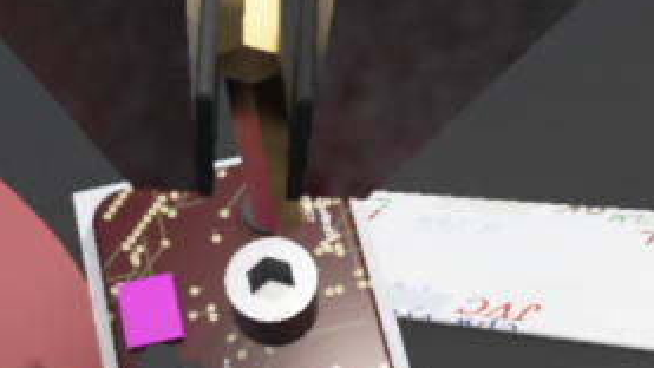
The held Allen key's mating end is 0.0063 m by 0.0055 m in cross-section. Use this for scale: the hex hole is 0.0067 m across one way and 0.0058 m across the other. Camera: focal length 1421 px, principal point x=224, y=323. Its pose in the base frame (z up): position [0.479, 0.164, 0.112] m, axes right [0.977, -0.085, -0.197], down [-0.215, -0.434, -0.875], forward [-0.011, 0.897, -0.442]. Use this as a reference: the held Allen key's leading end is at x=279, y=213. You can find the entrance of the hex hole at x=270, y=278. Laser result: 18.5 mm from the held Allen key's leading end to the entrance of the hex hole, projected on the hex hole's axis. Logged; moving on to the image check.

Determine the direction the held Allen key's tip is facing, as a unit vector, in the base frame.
[0.02, 0.64, -0.77]
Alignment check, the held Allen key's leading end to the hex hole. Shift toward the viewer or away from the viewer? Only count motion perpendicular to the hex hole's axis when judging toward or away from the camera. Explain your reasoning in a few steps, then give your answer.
Tip at x=279, y=213, hex hole at x=270, y=278
Gap along the axis ≈ 18.5 mm
Pushed straight in, it lands at x=288, y=282
Its miss has a component of 5.8 px toward the viewer
Scale that way ≈ 7.22 px/mm
Offset = 5.8 / 7.22 = 0.8 mm
Answer: away
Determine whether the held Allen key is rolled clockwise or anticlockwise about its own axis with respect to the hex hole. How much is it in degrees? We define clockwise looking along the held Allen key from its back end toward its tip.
clockwise, 12°
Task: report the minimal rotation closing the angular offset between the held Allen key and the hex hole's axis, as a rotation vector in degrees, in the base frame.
[0, 1, 1]
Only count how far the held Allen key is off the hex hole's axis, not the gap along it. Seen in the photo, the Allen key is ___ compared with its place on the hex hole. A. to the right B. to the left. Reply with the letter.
A
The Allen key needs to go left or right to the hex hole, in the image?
Left
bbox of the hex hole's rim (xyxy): [246, 256, 295, 301]
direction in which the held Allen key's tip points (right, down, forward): [0.11, 0.39, 0.91]
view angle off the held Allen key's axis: 28°
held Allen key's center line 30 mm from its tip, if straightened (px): x=259, y=63
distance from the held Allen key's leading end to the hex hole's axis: 2.2 mm
